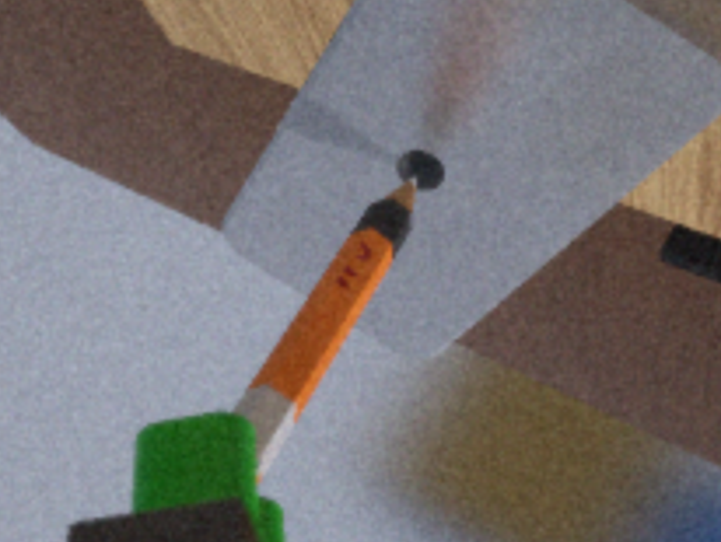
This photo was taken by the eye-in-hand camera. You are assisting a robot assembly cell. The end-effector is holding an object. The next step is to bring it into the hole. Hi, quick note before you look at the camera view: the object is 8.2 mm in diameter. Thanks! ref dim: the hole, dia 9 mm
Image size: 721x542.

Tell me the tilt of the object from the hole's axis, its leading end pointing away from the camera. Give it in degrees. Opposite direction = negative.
6
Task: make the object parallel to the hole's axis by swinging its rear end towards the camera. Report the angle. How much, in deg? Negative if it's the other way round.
-6
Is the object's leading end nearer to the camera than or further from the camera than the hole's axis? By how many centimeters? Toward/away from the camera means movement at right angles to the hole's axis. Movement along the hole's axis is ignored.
0.0 cm
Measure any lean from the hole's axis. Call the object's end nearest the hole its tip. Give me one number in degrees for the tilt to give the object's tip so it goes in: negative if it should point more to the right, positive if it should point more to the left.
+4°
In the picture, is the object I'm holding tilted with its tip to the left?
No
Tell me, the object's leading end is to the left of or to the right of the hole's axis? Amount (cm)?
0.0 cm
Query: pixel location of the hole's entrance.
(420, 170)
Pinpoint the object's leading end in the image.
(414, 179)
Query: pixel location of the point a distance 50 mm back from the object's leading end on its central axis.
(302, 356)
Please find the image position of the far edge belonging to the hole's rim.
(411, 188)
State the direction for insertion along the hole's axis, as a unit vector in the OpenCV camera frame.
[0.43, -0.73, 0.53]
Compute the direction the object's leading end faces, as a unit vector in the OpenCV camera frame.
[0.47, -0.64, 0.61]
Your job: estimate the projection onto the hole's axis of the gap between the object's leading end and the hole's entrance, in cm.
0.3 cm
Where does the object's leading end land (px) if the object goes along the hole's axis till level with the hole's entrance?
(419, 170)
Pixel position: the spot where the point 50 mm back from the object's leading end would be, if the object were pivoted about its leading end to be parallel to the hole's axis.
(313, 389)
